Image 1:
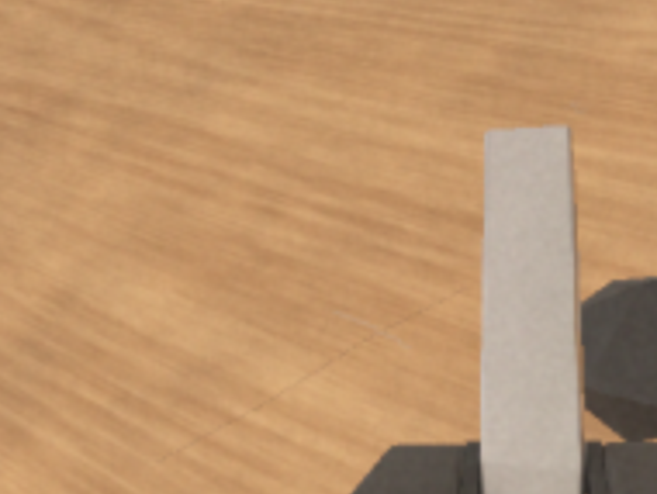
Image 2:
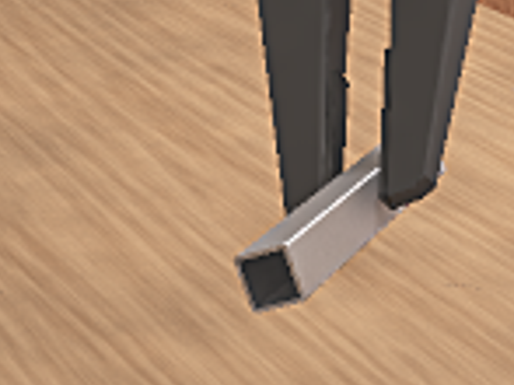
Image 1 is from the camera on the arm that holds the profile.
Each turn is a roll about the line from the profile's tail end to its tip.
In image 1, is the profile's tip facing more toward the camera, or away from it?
away
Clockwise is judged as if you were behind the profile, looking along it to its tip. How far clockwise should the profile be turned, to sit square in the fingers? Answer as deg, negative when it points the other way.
+4
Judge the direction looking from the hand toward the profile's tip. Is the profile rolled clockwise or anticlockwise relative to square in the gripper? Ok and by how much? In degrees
4° anticlockwise
